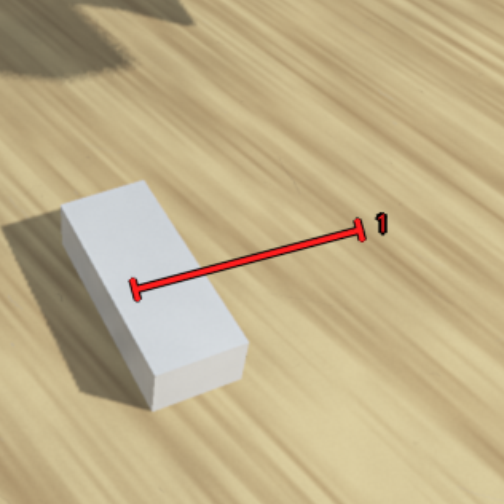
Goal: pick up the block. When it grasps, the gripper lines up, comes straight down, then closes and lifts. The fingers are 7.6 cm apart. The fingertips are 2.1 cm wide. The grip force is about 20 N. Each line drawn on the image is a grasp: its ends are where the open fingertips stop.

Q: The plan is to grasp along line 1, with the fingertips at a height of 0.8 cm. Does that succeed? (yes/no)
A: no
